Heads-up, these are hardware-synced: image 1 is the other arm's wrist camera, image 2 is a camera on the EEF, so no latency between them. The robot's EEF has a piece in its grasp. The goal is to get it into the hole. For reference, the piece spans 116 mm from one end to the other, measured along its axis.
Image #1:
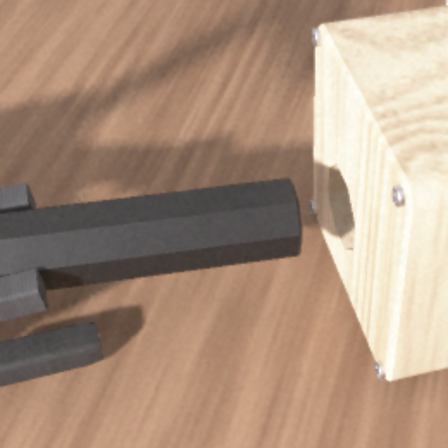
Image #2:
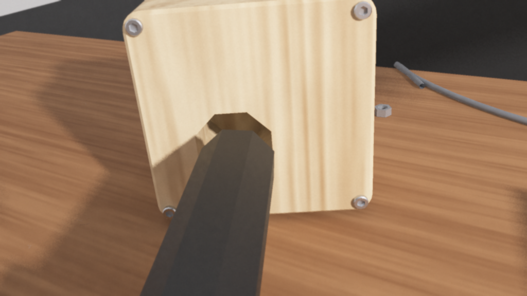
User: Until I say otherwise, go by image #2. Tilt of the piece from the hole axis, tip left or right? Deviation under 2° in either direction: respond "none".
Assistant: right
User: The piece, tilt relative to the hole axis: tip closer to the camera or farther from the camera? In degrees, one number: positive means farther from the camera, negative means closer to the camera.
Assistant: 1
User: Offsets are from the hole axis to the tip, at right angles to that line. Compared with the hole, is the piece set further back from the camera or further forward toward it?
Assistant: Further forward
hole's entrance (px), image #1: (341, 207)
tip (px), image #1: (294, 216)
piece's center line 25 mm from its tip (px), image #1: (226, 224)
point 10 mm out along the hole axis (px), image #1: (315, 212)
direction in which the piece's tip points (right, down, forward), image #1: [0.98, -0.12, 0.18]
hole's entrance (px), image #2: (234, 147)
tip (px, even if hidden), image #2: (238, 161)
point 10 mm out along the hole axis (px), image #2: (233, 159)
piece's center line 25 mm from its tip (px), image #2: (229, 194)
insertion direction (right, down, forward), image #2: [0.02, -0.46, 0.89]
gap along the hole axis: 19 mm
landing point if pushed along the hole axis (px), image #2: (241, 140)
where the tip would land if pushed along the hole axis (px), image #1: (343, 206)
